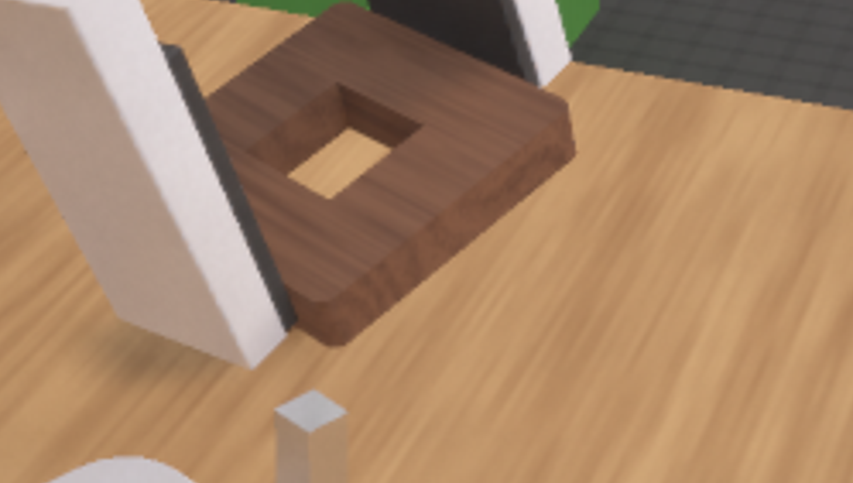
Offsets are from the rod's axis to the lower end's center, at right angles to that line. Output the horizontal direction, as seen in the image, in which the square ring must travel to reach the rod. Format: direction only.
left

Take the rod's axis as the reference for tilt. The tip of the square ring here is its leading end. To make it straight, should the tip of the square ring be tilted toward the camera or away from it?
The tip should be tilted 10.7° toward the camera.

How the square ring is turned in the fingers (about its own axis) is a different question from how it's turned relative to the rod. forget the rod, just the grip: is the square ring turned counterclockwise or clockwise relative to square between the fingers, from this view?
clockwise

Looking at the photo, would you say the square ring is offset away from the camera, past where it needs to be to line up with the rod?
Yes

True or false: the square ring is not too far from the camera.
False

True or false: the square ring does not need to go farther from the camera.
True

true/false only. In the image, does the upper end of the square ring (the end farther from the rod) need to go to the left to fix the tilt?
false
